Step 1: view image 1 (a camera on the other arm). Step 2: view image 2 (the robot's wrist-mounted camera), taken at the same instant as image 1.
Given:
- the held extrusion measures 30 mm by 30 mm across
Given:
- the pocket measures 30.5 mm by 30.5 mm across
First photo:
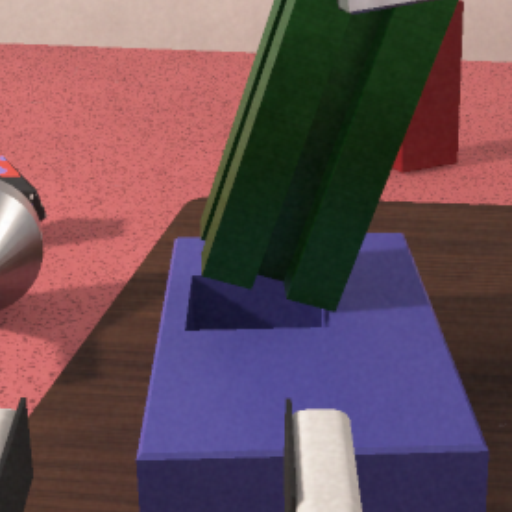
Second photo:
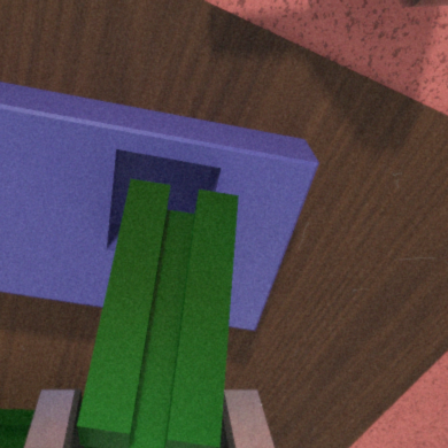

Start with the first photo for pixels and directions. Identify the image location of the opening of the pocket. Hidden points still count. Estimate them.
(257, 300)
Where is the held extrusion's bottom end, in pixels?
(264, 264)
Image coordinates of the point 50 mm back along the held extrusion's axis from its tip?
(340, 56)
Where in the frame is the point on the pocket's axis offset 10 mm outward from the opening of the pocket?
(256, 257)
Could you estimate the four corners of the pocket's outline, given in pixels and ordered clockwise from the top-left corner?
(191, 275), (321, 272), (331, 327), (185, 330)
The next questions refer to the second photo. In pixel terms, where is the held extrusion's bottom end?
(177, 229)
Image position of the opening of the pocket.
(160, 211)
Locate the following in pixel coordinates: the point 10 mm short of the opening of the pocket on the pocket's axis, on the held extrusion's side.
(159, 225)
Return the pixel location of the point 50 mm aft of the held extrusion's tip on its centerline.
(157, 370)
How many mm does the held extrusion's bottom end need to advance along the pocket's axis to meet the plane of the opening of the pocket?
6 mm
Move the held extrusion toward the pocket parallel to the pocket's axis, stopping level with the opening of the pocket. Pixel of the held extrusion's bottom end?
(177, 220)
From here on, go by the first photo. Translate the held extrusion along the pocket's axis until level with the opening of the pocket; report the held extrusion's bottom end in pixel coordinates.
(265, 289)
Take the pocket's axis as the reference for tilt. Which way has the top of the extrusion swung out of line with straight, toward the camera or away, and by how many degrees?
Toward the camera, 3°
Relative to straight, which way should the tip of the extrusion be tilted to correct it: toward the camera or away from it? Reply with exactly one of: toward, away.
toward
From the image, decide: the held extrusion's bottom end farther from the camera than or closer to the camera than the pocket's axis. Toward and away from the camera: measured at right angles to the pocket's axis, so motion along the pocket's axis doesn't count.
Farther
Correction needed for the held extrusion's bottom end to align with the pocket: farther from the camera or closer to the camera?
Closer
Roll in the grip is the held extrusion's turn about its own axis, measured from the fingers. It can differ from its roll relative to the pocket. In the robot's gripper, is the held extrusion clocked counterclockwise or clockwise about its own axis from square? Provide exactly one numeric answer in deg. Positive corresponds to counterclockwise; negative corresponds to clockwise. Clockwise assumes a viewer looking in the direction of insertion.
-4
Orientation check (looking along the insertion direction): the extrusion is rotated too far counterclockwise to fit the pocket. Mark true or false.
True
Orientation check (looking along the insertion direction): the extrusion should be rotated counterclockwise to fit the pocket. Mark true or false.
False
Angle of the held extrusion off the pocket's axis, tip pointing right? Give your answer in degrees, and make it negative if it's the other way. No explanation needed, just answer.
-19
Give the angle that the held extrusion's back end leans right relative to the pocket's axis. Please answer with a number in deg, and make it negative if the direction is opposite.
19
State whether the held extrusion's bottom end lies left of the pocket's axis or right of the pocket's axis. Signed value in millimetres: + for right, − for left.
2
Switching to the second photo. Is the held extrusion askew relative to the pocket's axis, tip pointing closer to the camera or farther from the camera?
Closer
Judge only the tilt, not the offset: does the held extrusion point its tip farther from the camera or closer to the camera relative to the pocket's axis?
Closer
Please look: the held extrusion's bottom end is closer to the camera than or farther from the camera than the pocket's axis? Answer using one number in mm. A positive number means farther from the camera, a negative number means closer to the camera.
3
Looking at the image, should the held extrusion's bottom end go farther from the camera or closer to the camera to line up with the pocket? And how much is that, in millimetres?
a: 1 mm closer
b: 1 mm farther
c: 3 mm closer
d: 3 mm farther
c
